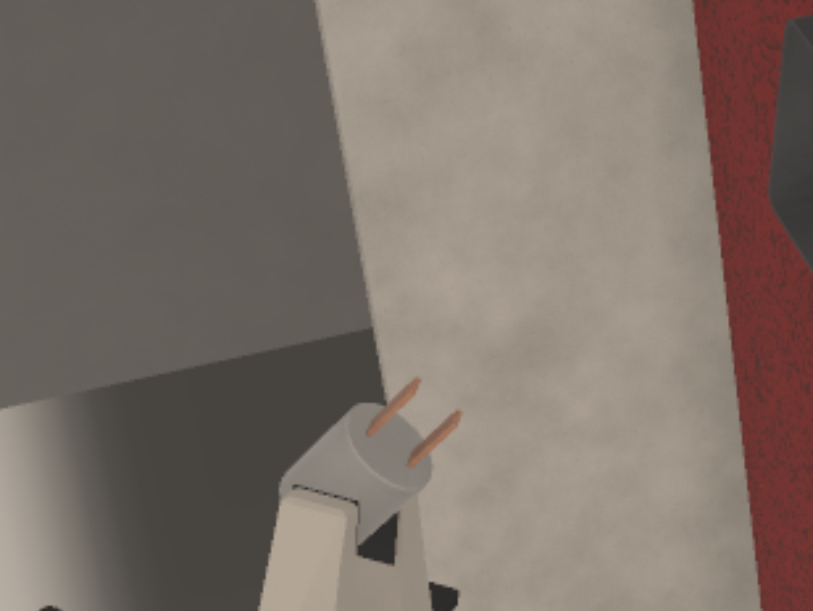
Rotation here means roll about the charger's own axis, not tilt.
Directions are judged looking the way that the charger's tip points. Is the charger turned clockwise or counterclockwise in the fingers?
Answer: Clockwise
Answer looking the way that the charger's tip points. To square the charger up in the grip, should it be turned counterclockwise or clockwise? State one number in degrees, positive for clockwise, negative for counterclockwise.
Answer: -13
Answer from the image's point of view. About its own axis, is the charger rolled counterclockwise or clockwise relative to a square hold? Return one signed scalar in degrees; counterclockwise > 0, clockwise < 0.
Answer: 13
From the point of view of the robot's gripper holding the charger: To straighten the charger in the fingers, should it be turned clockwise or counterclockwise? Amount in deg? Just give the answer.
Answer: 13 deg counterclockwise
